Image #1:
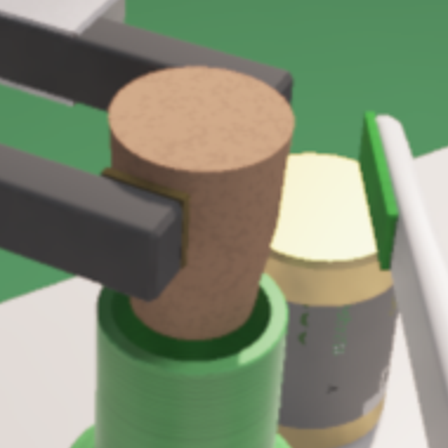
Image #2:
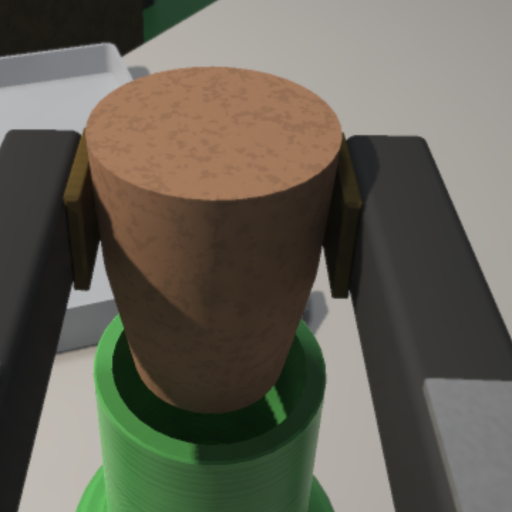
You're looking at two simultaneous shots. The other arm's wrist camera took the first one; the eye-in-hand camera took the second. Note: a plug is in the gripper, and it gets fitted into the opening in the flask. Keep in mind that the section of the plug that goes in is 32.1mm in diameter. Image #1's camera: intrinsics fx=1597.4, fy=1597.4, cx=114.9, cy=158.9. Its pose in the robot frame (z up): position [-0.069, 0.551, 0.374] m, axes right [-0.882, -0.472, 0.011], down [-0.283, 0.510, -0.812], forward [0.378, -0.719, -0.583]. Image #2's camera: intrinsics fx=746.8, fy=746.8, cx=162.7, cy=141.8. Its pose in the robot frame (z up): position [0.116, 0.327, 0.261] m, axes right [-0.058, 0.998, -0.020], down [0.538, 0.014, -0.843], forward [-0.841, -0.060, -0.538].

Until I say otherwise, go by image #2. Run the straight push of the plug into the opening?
Yes. It's lined up and straight, so guide it straight in.
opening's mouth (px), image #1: (191, 306)
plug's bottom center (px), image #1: (191, 298)
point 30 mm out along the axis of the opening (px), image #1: (197, 187)
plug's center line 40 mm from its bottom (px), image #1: (200, 134)
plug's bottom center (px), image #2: (208, 350)
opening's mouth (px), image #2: (209, 359)
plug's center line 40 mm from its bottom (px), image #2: (212, 148)
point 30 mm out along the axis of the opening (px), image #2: (211, 218)
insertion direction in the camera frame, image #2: [0.02, 0.84, 0.54]
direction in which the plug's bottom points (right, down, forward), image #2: [0.02, 0.84, 0.54]
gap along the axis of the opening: 2.2 mm
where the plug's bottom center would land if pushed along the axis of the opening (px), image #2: (208, 360)
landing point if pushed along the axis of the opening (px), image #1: (191, 306)
